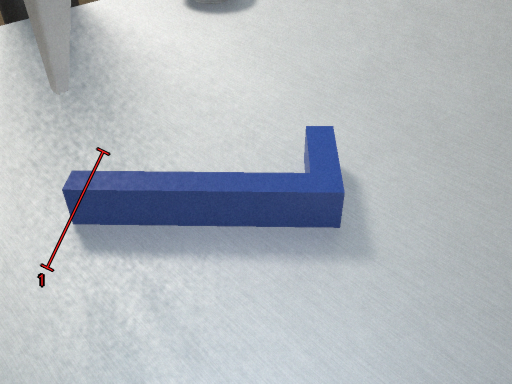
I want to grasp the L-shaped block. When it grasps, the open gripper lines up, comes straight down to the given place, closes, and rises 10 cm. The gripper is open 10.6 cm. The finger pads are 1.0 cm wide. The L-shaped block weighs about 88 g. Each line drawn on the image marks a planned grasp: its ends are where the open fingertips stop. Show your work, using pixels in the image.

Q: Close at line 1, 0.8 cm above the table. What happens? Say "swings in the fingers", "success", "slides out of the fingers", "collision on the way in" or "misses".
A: Open fingertips: [47, 267] and [103, 151]
Way in: clear.
The fingers overlap it by 1.9 cm from their tips.
Width at the pads: 1.7 cm
Once gripped, the pads press on it head-on.
Weight: about 88 g
Center of mass: [235, 190], 9.4 cm horizontally from the middle of where it's gripped
The pads can hold that.
Answer: success
